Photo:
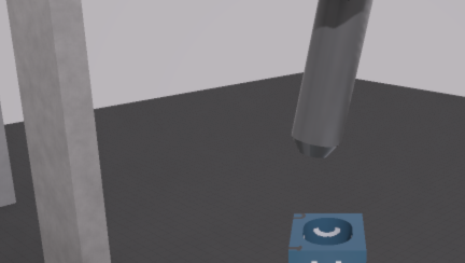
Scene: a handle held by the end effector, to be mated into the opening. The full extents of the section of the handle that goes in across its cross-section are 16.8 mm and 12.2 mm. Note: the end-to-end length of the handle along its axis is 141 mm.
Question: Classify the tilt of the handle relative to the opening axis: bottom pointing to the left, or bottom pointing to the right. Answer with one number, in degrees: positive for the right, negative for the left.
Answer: -12
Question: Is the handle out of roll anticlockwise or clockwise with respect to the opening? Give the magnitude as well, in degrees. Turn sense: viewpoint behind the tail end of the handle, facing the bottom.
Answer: clockwise, 11°
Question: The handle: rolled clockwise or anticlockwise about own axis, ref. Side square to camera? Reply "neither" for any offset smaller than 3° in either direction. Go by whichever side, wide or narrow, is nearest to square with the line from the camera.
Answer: clockwise
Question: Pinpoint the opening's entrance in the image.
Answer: (327, 230)
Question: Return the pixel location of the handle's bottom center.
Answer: (313, 151)
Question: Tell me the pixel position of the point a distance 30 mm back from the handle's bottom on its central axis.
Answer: (338, 36)
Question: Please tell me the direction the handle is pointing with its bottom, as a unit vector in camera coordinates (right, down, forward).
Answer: [-0.21, 0.94, 0.26]
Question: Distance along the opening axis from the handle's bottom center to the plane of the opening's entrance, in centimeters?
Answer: 2.22 cm
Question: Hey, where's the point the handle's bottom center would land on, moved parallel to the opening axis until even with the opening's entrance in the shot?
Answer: (314, 231)
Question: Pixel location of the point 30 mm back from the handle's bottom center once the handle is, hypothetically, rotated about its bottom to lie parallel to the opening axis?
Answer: (313, 33)
